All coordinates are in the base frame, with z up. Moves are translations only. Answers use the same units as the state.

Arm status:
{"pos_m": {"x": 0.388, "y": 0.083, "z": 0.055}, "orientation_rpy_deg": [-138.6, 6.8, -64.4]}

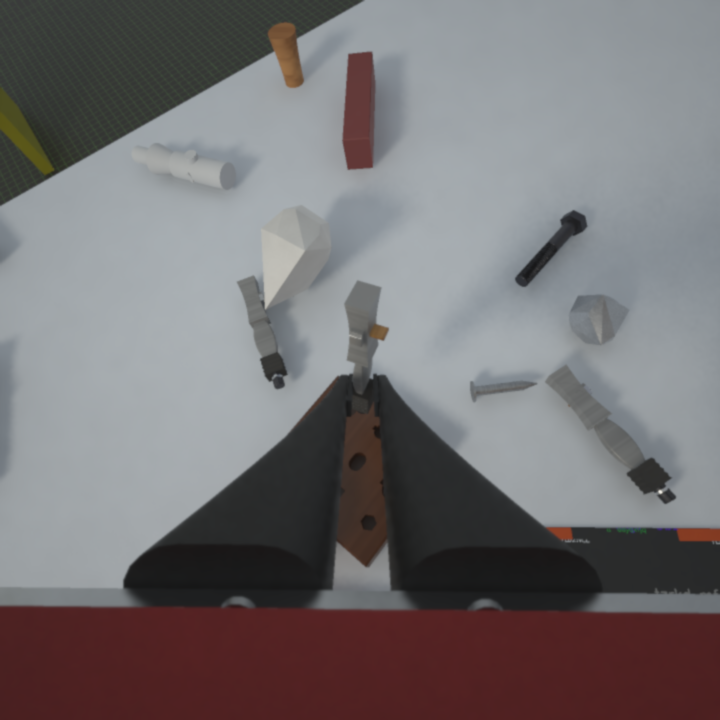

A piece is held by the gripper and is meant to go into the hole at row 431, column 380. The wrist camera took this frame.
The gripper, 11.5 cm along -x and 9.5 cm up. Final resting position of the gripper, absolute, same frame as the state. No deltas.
{"x": 0.273, "y": 0.083, "z": 0.150}
